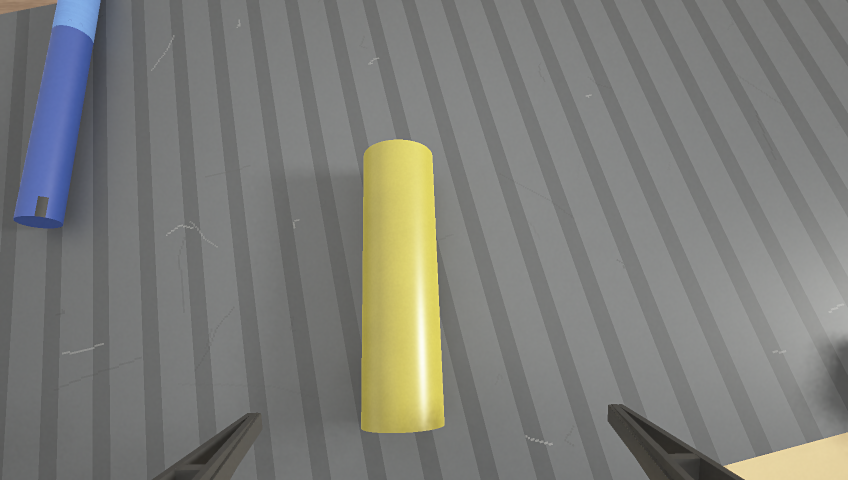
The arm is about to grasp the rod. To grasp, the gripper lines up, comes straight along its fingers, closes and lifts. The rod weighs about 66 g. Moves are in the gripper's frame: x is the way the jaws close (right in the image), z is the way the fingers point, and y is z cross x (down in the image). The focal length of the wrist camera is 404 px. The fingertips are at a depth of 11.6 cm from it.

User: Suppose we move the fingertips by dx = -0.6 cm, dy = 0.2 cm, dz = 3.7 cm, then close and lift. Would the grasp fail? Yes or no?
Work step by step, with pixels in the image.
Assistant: Open fingertips: (285, 369) and (547, 362)
Their height above the table: 1.2 cm
Way in: clear.
The fingers overlap it by 2.0 cm from their tips.
Width at the pads: 2.9 cm
Once gripped, the pads press on it head-on.
Weight: about 66 g
Center of mass: (400, 278)
The pads can hold that.
Answer: No

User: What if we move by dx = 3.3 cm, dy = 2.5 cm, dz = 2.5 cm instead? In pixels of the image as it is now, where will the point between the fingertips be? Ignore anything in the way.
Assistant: (527, 438)

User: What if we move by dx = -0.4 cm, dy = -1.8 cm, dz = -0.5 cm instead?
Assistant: (418, 367)
